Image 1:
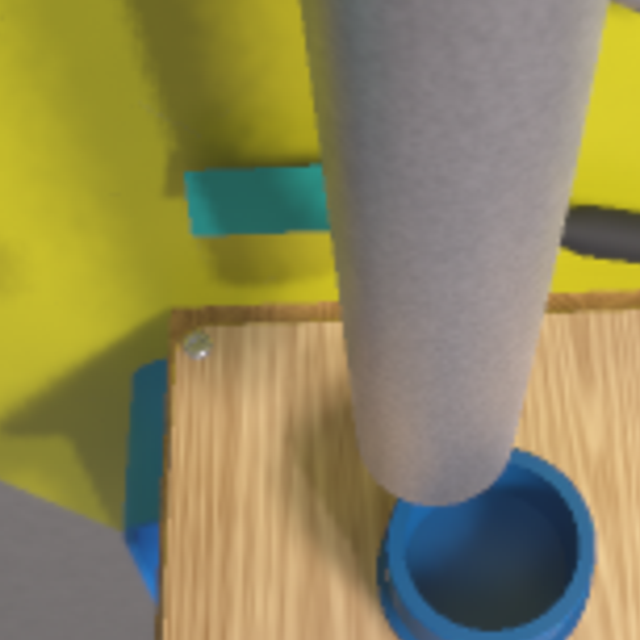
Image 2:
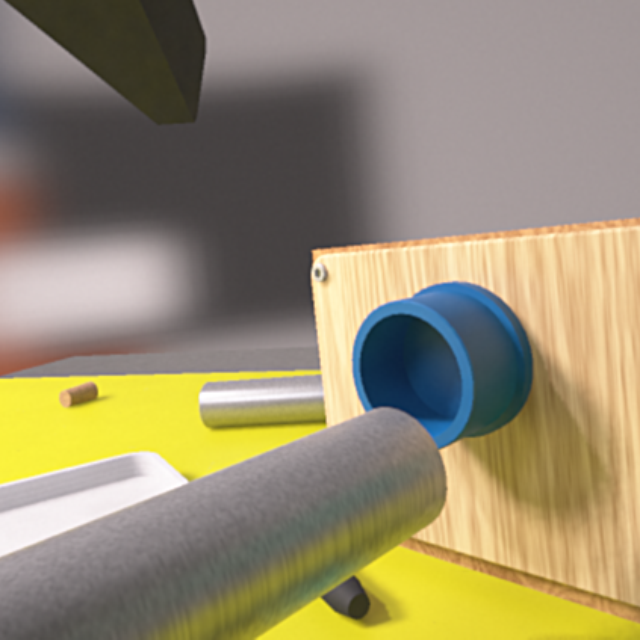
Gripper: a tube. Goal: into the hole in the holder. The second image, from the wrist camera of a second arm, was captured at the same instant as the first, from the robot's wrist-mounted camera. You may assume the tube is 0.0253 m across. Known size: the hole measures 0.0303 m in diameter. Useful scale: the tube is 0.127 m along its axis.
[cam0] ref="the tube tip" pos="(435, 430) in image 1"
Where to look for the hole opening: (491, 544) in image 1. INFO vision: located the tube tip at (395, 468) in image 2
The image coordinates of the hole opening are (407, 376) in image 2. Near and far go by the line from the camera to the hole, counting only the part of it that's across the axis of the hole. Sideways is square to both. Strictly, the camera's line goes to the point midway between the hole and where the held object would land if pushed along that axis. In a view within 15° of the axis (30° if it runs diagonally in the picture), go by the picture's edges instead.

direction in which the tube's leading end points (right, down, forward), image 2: [0.69, -0.11, 0.72]
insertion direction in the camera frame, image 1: [0.10, 0.46, 0.88]
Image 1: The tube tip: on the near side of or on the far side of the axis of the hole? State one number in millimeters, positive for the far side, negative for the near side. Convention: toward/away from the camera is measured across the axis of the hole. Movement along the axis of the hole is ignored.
12.3
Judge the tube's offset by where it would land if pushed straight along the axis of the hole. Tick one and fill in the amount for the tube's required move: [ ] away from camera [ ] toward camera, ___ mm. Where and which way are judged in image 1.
Toward camera, 12.3 mm
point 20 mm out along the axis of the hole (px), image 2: (350, 396)
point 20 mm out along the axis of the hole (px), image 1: (500, 512)
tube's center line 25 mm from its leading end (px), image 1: (438, 368)
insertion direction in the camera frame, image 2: [0.69, -0.11, 0.72]
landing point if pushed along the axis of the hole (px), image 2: (446, 441)
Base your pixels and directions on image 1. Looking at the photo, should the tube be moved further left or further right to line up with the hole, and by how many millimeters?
Further right, 12.1 mm
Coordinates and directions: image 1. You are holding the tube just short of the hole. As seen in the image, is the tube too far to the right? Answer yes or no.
No
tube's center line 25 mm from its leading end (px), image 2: (308, 513)
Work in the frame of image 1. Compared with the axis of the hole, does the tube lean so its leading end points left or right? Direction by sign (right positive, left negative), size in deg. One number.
0.0
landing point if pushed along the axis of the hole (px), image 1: (433, 467)
